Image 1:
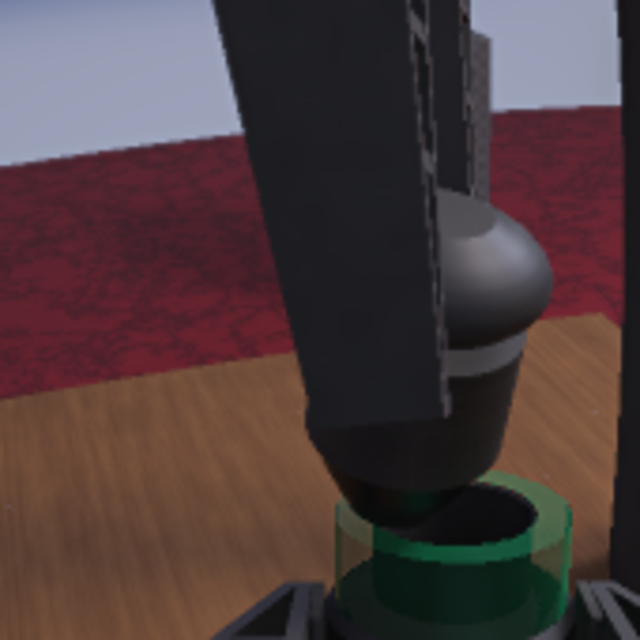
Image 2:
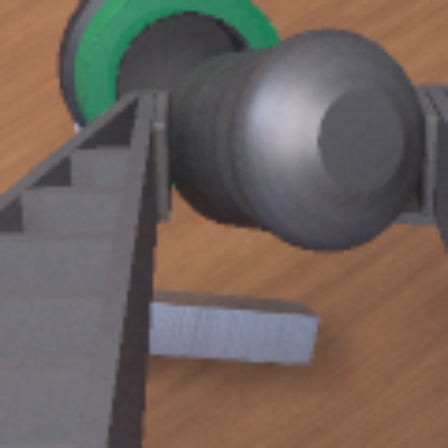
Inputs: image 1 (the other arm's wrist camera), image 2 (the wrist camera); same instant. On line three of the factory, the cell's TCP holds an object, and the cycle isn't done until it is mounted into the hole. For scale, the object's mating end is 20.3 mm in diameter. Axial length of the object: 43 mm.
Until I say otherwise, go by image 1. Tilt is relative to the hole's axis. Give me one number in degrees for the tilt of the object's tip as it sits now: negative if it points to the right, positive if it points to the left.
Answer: +8°
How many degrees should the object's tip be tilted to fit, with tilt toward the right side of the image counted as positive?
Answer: 8°
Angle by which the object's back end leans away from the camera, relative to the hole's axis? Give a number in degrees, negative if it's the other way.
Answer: -16
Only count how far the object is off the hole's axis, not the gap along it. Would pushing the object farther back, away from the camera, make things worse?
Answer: No
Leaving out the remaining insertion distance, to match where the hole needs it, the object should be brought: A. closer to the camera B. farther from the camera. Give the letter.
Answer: B
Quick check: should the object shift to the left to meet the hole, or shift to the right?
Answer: It should shift to the right.
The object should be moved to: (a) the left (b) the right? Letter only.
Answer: b
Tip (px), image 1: [391, 498]
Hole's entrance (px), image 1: [453, 510]
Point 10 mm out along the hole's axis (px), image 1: [455, 440]
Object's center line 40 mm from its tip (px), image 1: [437, 232]
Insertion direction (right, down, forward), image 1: [0.00, 0.87, 0.49]
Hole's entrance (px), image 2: [188, 85]
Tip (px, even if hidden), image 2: [205, 139]
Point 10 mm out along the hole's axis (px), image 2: [202, 96]
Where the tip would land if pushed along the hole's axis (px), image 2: [202, 136]
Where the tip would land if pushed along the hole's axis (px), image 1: [391, 512]
